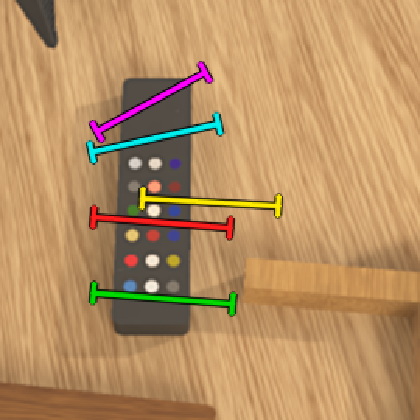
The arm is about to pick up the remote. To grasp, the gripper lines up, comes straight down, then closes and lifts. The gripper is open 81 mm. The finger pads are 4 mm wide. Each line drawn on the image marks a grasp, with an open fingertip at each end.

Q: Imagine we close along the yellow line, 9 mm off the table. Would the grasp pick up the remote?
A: No
